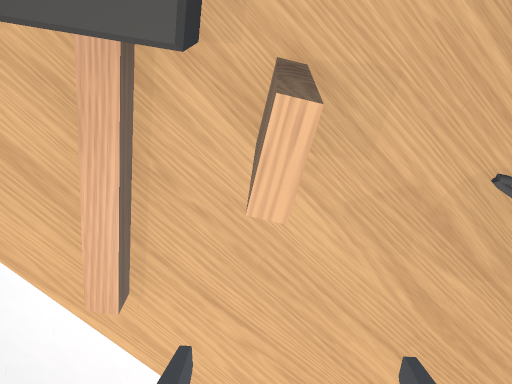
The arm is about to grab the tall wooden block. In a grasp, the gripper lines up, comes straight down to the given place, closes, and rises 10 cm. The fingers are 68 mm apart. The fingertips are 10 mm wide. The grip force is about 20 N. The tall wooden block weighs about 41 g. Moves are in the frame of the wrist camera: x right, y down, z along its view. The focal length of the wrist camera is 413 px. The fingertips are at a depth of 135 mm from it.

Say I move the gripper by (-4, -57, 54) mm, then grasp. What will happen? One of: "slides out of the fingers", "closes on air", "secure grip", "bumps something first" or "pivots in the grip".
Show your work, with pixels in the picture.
Open fingertips: (201, 185) and (350, 190)
Their height above the table: 54 mm
Way in: clear.
The fingers overlap it by 32 mm from their tips.
Width at the pads: 18 mm
Once gripped, the pads press on it head-on.
Weight: about 41 g
Center of mass: (281, 128), 23 mm horizontally from the middle of where it's gripped
The pads can hold that.
Answer: secure grip
